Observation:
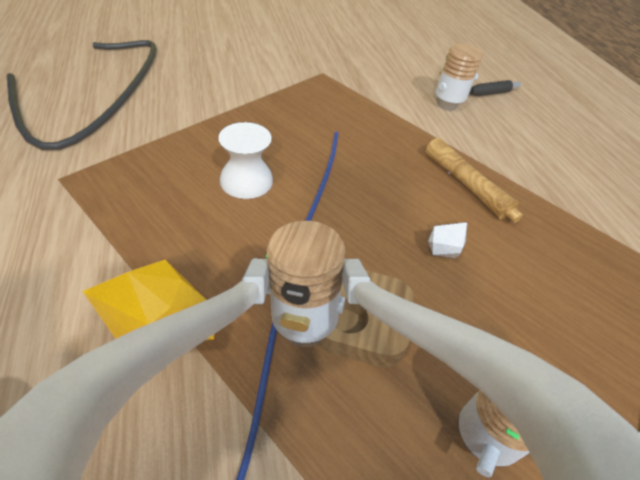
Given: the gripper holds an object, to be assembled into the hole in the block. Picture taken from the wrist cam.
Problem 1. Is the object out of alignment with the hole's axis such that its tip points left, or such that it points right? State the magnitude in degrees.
5 degrees right
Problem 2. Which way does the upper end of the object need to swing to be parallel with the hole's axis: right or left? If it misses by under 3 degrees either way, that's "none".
Right
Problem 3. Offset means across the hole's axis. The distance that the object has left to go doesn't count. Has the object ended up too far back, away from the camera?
No
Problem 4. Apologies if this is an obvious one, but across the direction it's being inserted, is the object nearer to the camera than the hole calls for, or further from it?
nearer
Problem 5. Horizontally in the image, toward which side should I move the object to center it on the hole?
The right.
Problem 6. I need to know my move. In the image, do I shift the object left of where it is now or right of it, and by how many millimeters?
Right of it, 16.1 mm
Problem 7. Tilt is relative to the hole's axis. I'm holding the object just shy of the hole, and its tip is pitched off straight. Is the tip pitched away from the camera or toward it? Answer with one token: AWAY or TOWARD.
TOWARD
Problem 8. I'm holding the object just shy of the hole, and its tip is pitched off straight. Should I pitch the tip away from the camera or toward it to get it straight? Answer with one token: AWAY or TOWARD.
AWAY
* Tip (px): (304, 330)
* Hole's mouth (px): (348, 315)
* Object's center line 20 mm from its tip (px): (305, 295)
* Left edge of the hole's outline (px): (328, 310)
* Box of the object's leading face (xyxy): [285, 314, 324, 347]
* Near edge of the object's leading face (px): (300, 346)
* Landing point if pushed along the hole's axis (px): (301, 354)
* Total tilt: 8 degrees
